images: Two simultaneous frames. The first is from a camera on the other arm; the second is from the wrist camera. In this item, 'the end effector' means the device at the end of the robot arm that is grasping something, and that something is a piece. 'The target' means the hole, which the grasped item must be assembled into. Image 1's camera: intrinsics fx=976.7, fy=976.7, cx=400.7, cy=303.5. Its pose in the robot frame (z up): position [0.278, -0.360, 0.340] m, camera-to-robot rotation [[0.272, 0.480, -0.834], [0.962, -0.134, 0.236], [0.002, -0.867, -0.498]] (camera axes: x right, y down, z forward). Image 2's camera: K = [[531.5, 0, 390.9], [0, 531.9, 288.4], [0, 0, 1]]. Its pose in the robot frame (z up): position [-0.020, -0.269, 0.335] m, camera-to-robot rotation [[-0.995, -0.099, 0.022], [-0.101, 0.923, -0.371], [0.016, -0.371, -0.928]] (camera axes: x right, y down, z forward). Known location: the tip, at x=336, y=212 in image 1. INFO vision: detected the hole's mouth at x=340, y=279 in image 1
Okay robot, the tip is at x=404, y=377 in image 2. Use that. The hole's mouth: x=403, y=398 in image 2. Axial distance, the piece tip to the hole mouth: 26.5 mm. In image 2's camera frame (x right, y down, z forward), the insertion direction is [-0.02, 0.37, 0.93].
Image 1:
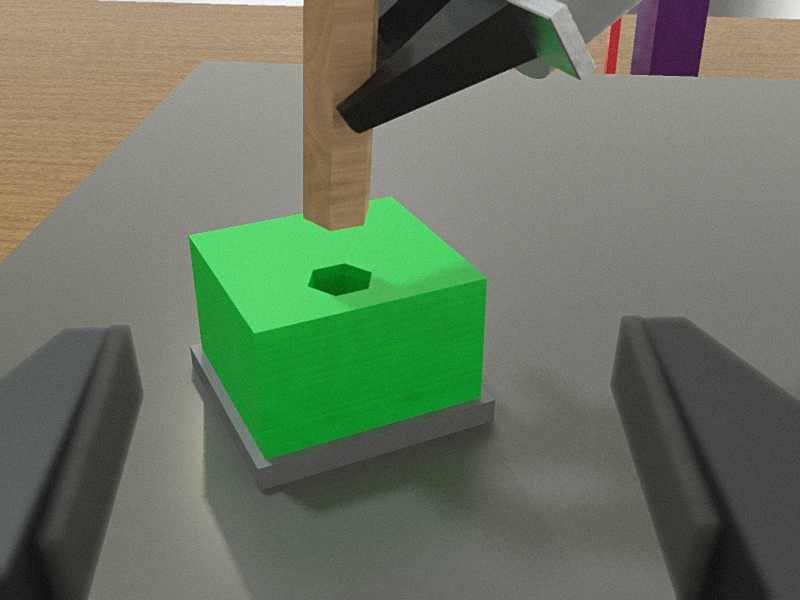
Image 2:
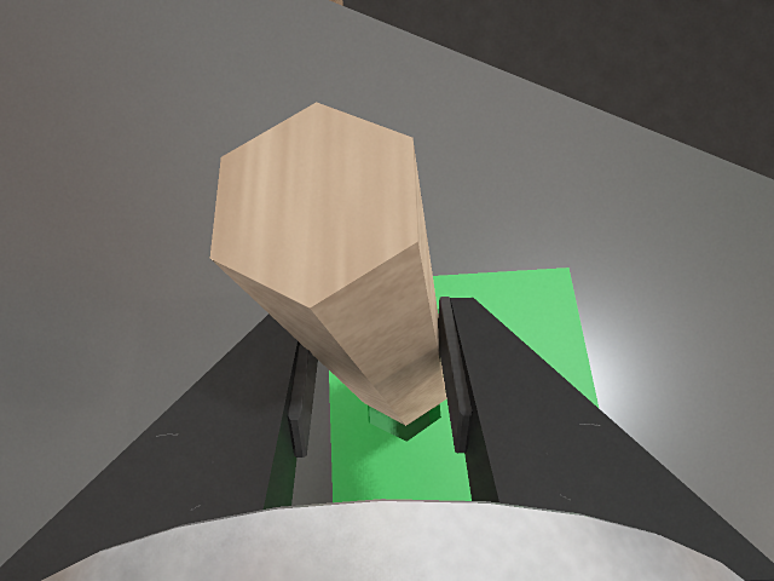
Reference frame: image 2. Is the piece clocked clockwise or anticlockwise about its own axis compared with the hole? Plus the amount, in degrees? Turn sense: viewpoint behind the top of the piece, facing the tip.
3 degrees clockwise
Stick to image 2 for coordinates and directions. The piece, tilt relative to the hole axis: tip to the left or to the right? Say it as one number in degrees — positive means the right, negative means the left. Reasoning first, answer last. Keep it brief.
Tip at x=404, y=377
50 mm back along its center line: x=372, y=315
If it were straight, that would be at x=415, y=312
The difference has a component of 42.9 px to the left
At about 5.98 px/mm, that's 42.9 / 5.98 = 7.2 mm
Its top leans asin(7.2 / 50) = 8° that way, so its tip points to the right
Final answer: 8
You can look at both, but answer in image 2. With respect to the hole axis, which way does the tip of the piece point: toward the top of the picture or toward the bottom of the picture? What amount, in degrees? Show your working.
Tip at x=404, y=377
50 mm back along its center line: x=372, y=315
If it were straight, that would be at x=415, y=312
The difference has a component of 1.9 px toward the bottom of the picture
At about 5.66 px/mm, that's 1.9 / 5.66 = 0.3 mm
Its top leans asin(0.3 / 50) = 0° that way
Final answer: 0 degrees
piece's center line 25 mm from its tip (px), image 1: x=338, y=147
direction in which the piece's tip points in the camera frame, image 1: [-0.06, 0.79, 0.61]
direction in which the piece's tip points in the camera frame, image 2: [0.13, 0.36, 0.92]
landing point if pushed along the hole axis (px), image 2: x=400, y=396
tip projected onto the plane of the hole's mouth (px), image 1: x=338, y=280
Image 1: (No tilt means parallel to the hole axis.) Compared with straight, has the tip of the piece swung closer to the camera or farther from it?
farther
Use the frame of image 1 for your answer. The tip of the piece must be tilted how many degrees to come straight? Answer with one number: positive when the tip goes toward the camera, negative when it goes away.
+8°
